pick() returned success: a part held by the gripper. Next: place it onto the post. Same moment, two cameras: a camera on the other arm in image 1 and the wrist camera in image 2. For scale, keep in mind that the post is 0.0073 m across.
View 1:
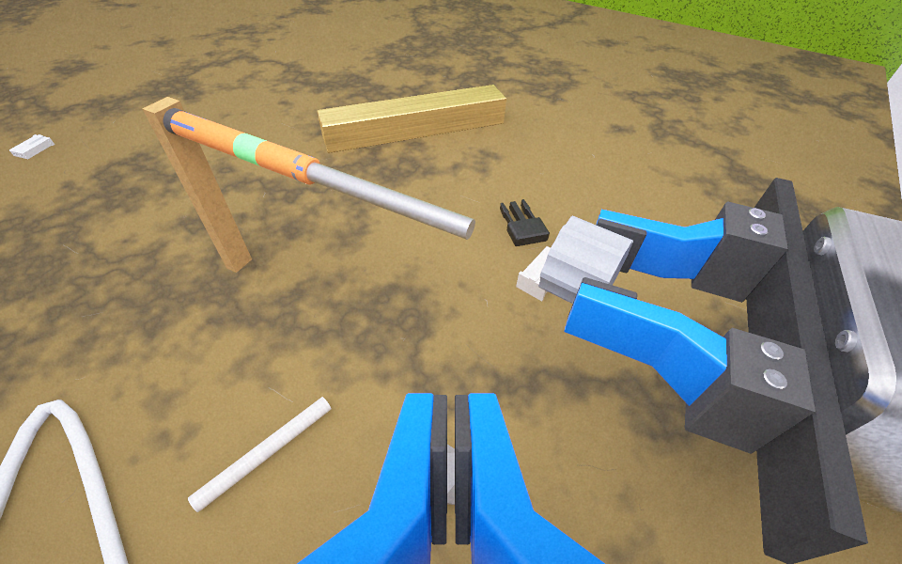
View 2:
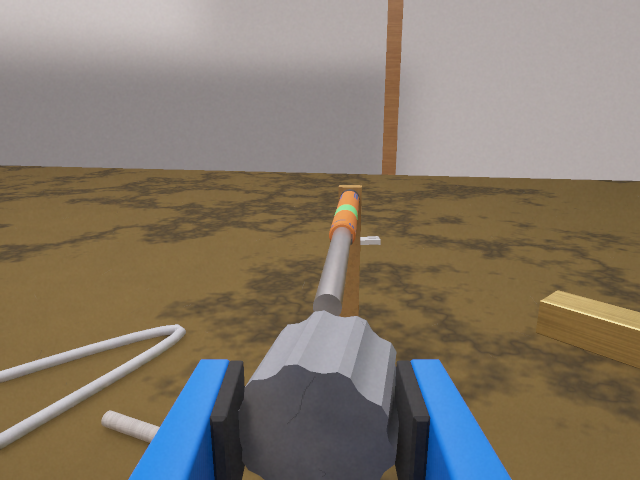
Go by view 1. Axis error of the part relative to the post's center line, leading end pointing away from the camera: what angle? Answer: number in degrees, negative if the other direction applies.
5
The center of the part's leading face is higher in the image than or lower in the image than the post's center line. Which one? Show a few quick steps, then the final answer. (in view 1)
Leading end at (557, 252), post at (470, 229)
Gap along the axis ≈ 29.2 mm
Pushed straight on, it lands at (475, 223)
Its miss has a component of 7.8 px up in the image
Scale that way ≈ 2.98 px/mm
Offset = 7.8 / 2.98 = 2.6 mm
=> Higher
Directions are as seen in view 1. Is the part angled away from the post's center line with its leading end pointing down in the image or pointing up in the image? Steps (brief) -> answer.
Leading end at (557, 252)
10 mm back along its center line: (586, 265)
If it were straight, that would be at (587, 263)
The difference has a component of 2.4 px down in the image
At about 3.22 px/mm, that's 2.4 / 3.22 = 0.7 mm
Its back end leans asin(0.7 / 10) = 4° that way, so its leading end points up in the image
=> Up
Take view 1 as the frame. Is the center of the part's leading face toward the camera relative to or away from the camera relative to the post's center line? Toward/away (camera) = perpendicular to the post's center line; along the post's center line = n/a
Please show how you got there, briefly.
View 1: leading end at (557, 252), post at (470, 229)
View 2: leading end at (334, 372), post at (327, 307)
Let g be the gap along the axis, d the offset away from view 1's camera, and s the offset downward in view 1
s ≈ -2.6 mm
In view 1 it looks 28.7 mm out along the axis: 0.96 g + 0.29 d = 28.7
In view 2 it looks 3.8 mm across the axis (right is positive): 0.84 d - 0.54 s = 3.8
Solving: g = 29.0 mm, d = 2.9 mm
=> Away
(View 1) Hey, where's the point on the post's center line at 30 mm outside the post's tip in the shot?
(555, 260)
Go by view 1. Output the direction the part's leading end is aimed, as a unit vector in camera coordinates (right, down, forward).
[-0.83, -0.43, 0.36]
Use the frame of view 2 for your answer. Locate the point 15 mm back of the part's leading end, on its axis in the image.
(316, 423)
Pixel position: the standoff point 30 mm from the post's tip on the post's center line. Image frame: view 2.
(313, 373)
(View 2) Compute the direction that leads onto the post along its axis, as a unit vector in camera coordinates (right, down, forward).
[0.10, -0.28, 0.96]
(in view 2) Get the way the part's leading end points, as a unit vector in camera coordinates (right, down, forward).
[0.22, -0.27, 0.94]
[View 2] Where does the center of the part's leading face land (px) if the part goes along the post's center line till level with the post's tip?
(342, 308)
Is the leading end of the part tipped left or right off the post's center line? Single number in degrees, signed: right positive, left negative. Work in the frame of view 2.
7
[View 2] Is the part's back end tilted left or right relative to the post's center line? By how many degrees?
Left, 7°
